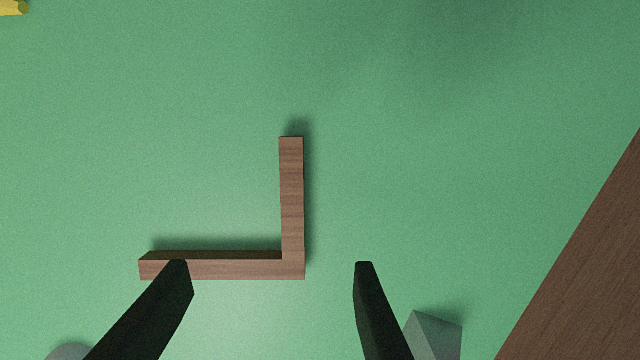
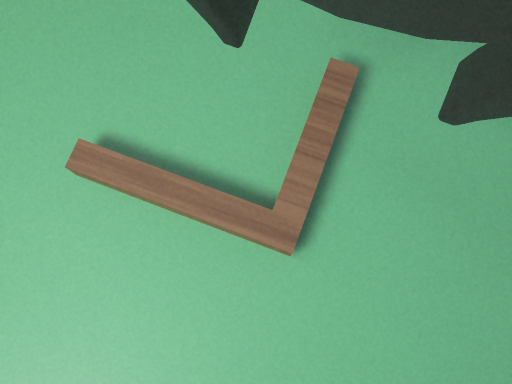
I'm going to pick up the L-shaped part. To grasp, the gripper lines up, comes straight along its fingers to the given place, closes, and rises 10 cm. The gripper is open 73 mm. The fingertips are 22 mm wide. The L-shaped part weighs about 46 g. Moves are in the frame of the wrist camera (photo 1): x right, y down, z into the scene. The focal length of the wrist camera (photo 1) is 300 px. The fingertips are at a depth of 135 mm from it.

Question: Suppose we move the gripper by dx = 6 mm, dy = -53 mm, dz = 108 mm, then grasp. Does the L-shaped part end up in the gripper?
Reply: Yes
